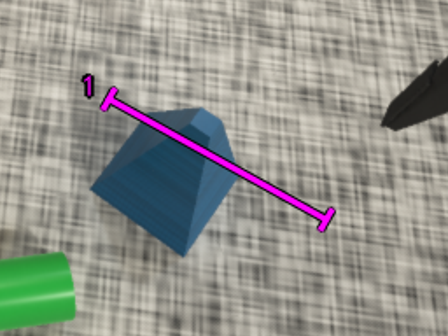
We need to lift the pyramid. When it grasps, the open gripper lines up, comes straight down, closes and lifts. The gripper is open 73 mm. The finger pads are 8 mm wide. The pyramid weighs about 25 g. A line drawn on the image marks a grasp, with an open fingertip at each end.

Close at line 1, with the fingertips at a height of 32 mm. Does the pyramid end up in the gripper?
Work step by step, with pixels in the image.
Open fingertips: [108, 99] and [326, 219]
Way in: clear.
The fingers overlap it by 17 mm from their tips.
Width at the pads: 17 mm
Once gripped, the pads press on it about 20° from head-on.
Weight: about 25 g
Center of mass: [176, 165], 0 mm horizontally from the middle of where it's gripped
The pads can hold that.
Answer: Yes
